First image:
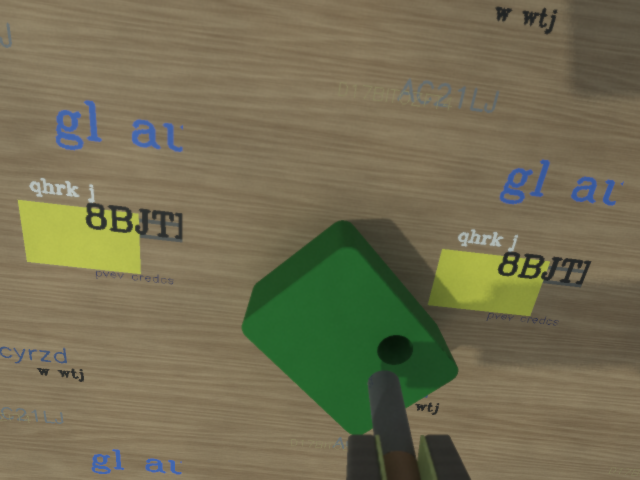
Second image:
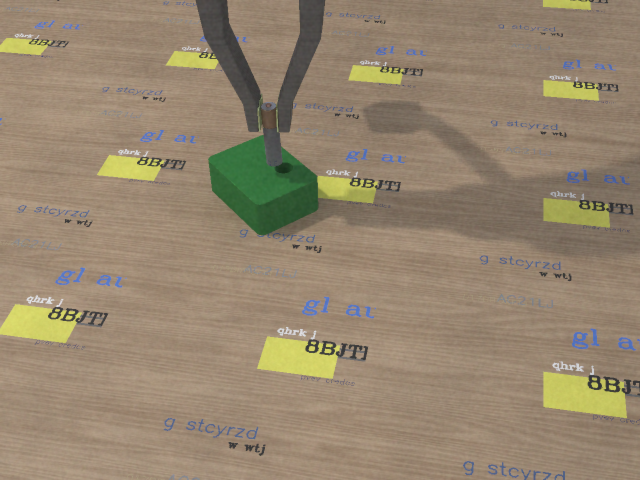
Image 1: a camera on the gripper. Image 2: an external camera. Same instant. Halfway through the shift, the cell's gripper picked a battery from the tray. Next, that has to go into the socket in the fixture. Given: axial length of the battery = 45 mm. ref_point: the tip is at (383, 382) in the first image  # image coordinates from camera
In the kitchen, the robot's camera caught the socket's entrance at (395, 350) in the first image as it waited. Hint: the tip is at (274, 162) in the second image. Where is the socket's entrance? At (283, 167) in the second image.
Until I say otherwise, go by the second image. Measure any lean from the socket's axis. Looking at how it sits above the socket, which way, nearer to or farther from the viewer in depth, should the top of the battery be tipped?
Away from the viewer

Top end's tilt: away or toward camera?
toward

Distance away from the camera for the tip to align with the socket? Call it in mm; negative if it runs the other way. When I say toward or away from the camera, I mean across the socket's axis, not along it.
5.3

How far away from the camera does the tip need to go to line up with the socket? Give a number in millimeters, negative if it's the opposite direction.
5.3

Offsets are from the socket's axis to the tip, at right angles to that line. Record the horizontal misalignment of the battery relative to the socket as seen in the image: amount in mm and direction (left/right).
5.8 mm left

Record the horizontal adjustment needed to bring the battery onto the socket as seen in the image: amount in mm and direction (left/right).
5.8 mm right

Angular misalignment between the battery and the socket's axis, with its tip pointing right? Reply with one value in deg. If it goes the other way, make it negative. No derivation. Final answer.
2

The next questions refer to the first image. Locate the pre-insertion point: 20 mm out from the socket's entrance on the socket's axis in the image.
(407, 391)

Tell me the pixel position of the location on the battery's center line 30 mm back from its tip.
(397, 463)

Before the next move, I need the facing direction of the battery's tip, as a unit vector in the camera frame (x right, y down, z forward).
[0.02, -0.40, 0.92]

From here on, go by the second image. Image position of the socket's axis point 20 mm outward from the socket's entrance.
(282, 143)

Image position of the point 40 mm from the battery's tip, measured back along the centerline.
(269, 111)

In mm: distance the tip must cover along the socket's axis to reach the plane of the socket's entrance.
8.9 mm

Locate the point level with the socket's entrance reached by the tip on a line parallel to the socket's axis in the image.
(275, 172)

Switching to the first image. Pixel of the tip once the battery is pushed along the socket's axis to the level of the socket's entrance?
(379, 364)
